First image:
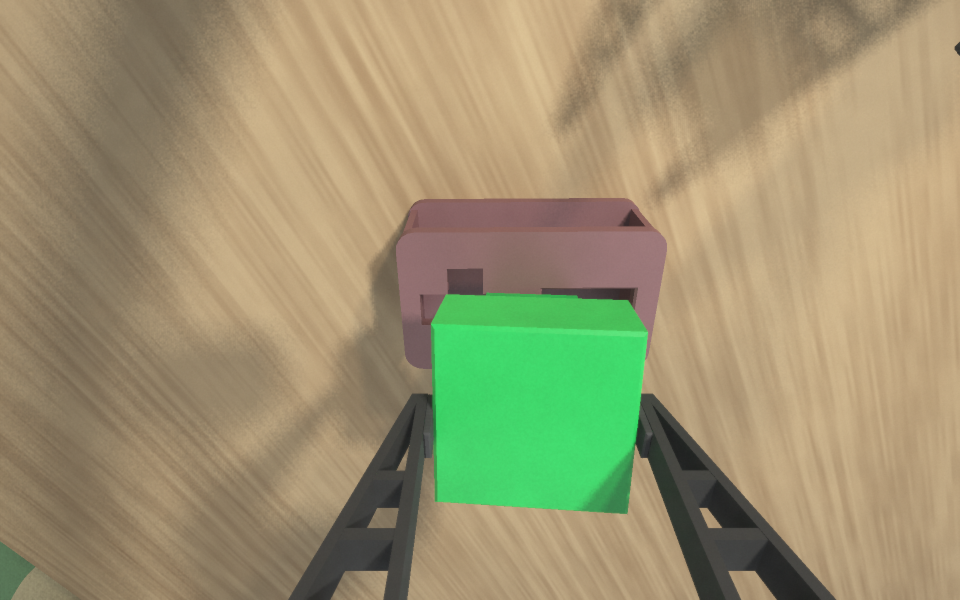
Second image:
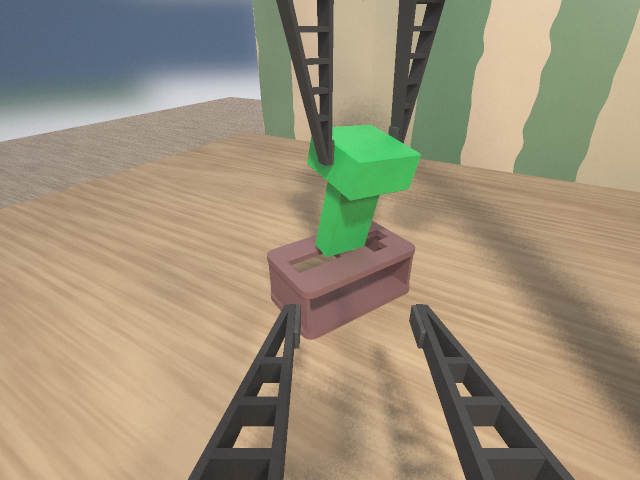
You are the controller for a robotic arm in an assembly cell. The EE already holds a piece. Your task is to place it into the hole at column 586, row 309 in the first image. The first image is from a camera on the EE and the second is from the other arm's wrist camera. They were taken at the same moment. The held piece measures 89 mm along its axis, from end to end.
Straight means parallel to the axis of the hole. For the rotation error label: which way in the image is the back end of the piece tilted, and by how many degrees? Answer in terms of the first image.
Left, 1.5°

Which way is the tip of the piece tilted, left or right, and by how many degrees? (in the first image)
Right, 1.5 degrees

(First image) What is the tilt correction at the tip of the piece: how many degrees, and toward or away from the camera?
11.7° toward the camera

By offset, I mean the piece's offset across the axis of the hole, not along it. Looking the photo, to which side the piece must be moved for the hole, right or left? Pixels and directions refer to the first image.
Right

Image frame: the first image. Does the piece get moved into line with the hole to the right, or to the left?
right
